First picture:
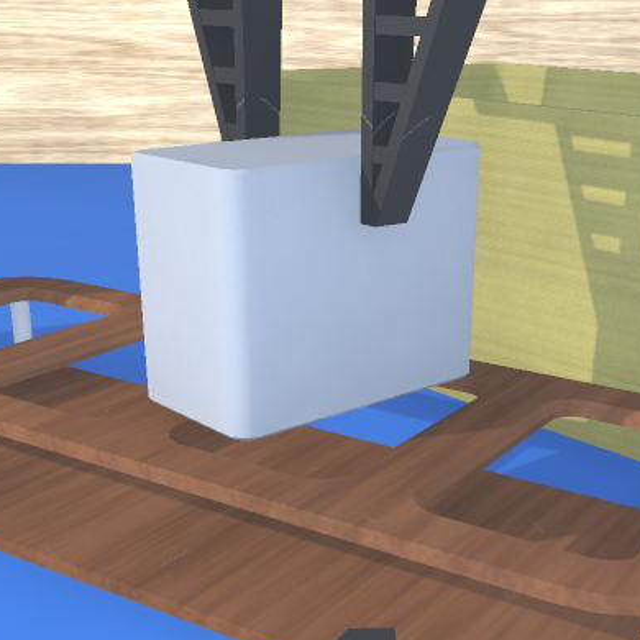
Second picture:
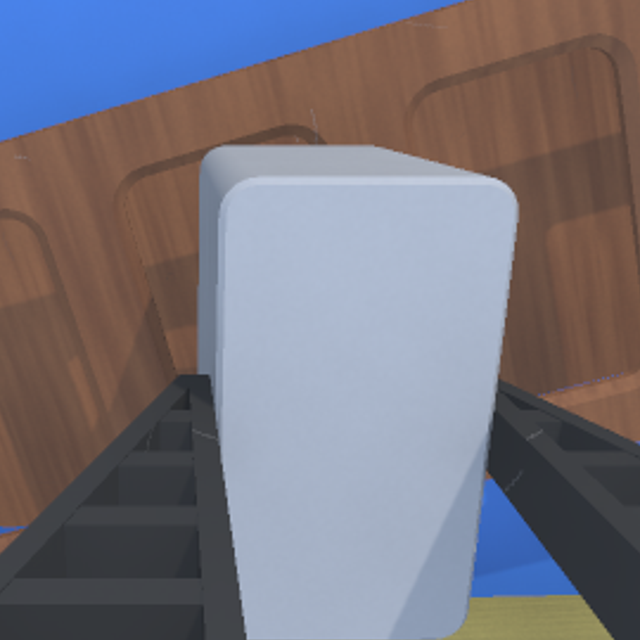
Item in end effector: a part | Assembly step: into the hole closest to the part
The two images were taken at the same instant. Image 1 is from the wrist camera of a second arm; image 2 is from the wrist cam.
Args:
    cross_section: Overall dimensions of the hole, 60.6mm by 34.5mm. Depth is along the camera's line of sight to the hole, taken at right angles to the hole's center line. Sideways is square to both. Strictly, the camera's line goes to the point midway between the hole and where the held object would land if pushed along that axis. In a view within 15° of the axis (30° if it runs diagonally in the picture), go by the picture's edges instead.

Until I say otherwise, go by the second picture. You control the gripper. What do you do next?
Twist the part 16° counterclockwise, as seen from its rear end. Move the part 5.5 mm left. Then push it straight in.
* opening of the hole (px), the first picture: (339, 407)
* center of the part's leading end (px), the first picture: (314, 386)
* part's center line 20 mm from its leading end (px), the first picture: (313, 283)
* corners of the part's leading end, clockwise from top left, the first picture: (145, 398), (369, 341), (472, 374), (242, 443)
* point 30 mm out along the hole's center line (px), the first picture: (342, 252)
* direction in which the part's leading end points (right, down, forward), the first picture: [0.00, 0.91, 0.41]
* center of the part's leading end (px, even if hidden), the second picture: (289, 315)
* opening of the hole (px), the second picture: (258, 321)
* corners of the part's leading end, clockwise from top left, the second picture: (204, 149), (390, 149), (366, 461), (200, 462)
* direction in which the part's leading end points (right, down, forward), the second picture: [-0.01, -0.26, 0.97]
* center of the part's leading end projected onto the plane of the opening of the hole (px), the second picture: (286, 308)
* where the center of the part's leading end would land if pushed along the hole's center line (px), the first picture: (313, 403)
